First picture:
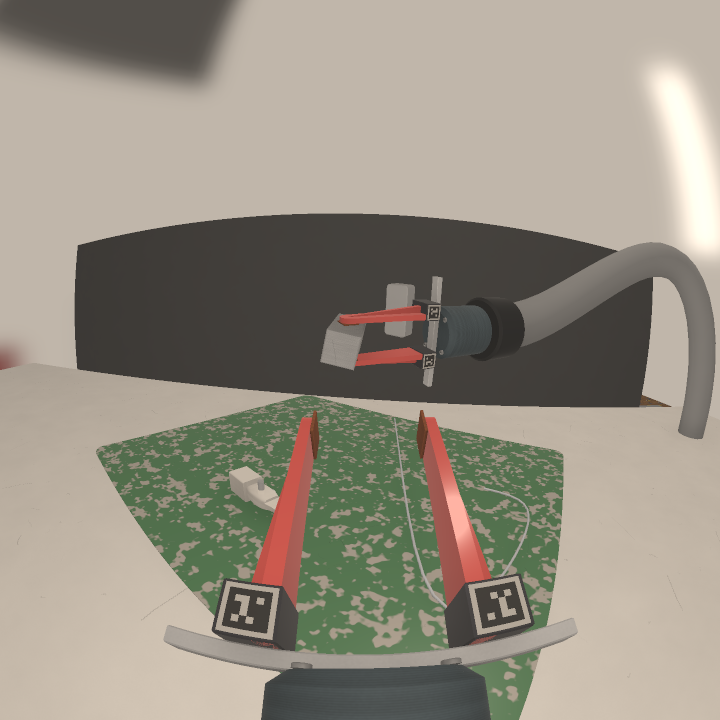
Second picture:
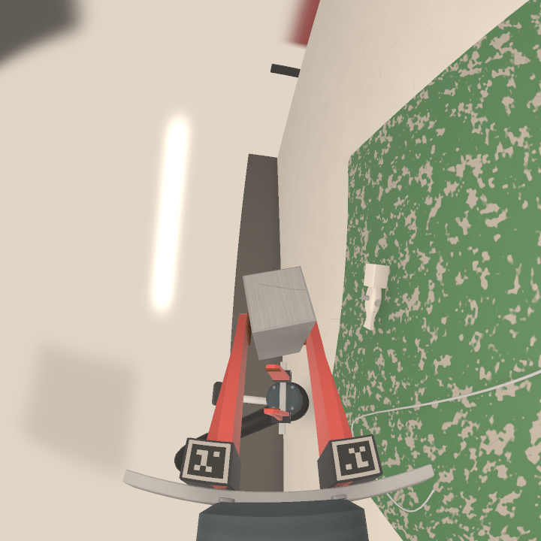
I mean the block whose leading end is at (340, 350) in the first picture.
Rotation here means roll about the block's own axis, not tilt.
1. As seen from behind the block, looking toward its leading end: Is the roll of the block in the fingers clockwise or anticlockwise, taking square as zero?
Anticlockwise
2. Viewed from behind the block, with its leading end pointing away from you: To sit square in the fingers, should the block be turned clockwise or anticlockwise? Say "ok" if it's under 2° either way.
Clockwise
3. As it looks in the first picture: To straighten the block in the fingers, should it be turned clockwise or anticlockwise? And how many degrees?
Anticlockwise, 11°
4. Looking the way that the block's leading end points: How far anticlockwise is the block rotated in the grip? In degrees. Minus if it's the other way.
+11
